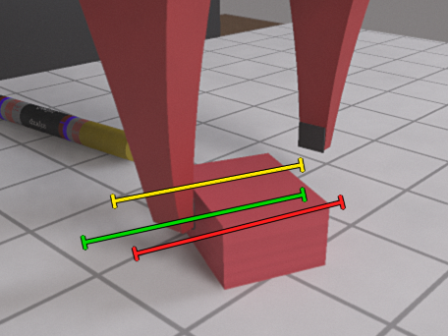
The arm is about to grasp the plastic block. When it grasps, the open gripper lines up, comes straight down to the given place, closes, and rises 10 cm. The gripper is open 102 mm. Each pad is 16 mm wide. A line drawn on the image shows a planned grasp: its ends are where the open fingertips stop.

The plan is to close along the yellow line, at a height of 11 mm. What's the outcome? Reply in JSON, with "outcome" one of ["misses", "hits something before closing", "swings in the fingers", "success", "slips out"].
{"outcome": "misses"}
